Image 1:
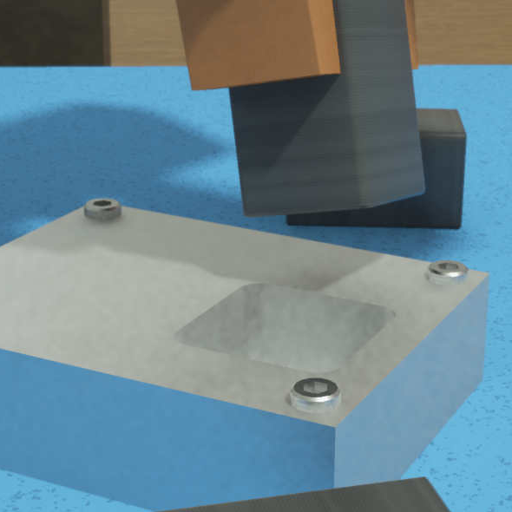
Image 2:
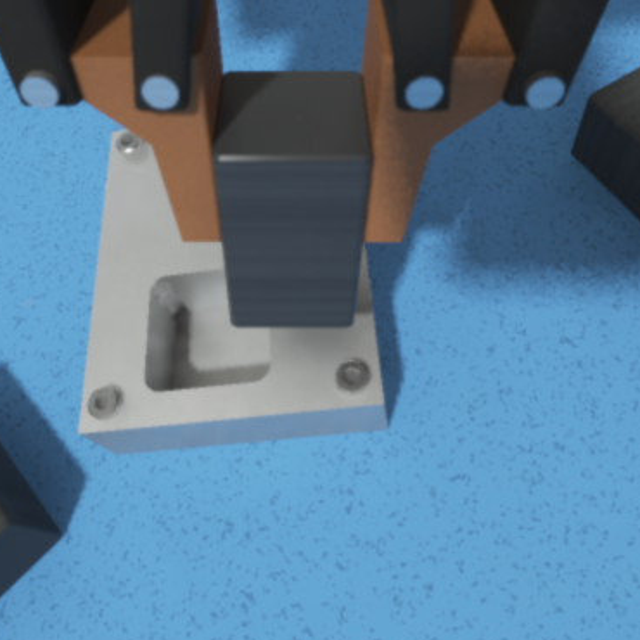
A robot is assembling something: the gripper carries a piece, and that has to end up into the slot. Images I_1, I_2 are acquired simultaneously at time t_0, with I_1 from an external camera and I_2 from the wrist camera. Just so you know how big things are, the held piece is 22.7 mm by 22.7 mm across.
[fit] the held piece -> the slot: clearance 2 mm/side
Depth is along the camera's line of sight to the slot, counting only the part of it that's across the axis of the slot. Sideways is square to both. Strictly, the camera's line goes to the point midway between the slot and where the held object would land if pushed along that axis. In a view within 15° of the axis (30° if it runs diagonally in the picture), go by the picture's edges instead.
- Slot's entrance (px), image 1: (287,324)
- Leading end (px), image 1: (336,205)
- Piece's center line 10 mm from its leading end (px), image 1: (329,143)
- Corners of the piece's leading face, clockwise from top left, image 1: (244,217), (309,203), (425,193), (367,208)
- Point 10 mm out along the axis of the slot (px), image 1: (287,262)
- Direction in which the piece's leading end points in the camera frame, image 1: [0.11, 0.99, 0.08]
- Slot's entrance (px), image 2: (207,326)
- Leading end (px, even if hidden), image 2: (292,281)
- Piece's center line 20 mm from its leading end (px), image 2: (292,205)
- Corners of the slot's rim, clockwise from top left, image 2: (150,277), (267,263), (271,380), (143,393)
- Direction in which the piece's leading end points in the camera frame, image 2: [0.00, 0.69, 0.73]
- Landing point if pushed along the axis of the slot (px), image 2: (302,308)
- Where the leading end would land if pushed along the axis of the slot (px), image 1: (334,278)

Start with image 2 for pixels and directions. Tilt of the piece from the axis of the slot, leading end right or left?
Left

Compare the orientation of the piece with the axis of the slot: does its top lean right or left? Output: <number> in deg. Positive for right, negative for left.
15

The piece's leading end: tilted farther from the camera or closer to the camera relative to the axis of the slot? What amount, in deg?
8° closer

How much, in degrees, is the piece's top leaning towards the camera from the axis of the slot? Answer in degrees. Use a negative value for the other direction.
-8

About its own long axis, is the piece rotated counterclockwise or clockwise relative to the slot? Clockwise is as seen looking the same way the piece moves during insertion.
Clockwise

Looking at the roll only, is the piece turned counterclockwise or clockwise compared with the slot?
Clockwise

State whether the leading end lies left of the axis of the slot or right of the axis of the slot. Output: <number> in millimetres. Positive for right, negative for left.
19.3

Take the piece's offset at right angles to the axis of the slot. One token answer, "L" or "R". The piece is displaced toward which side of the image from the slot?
R
